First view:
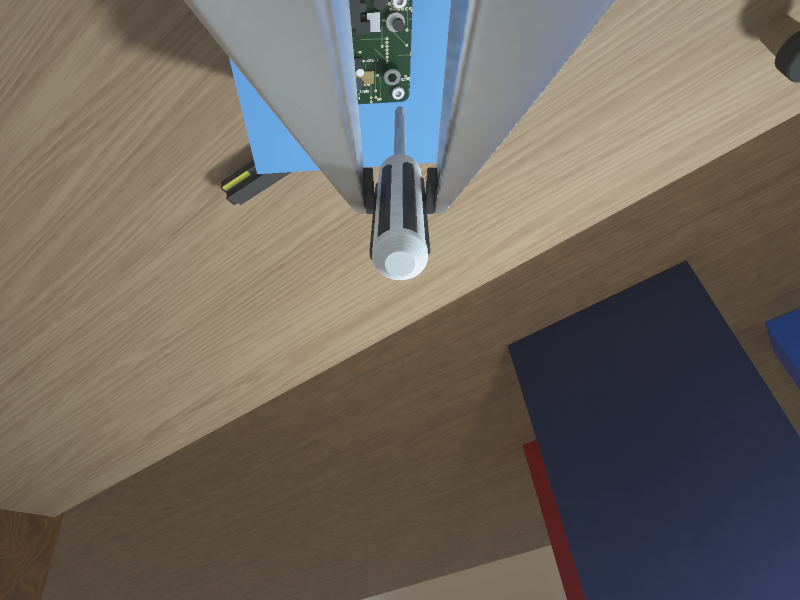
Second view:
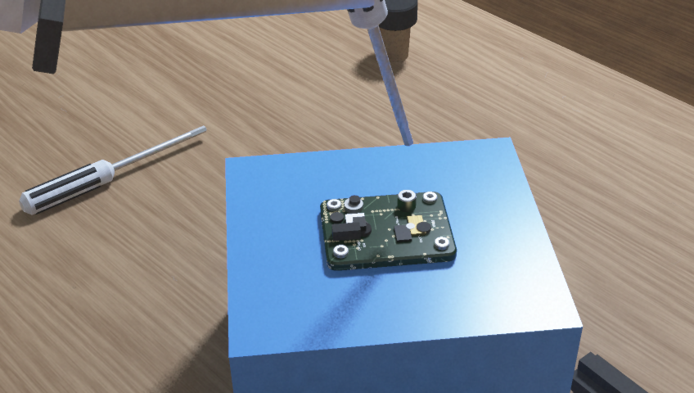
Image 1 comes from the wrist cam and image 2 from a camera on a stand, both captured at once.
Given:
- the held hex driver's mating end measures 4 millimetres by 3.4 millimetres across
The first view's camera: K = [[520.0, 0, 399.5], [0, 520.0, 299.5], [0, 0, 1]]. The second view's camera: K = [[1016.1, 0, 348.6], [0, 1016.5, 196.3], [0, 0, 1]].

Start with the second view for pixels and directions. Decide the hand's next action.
Swing the held hex driver's back end 13° to the right and 10° away from the viewer, pivoting on its tip. Then guide it straight in.
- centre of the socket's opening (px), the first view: (392,77)
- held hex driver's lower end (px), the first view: (399,110)
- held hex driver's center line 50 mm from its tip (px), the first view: (399,158)
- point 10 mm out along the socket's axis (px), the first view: (395,90)
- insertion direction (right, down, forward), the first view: [-0.13, -0.78, 0.62]
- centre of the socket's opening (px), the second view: (406,195)
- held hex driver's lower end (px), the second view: (408,143)
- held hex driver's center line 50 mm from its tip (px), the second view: (378,44)
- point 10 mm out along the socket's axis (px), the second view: (407,175)
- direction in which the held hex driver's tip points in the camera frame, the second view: [0.25, 0.64, 0.73]
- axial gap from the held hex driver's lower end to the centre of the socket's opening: 25.4 mm
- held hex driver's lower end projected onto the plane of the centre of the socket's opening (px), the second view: (407,194)
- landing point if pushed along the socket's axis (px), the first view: (392,77)
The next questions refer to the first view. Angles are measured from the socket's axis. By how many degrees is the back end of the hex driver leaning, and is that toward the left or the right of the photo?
4°, toward the left.
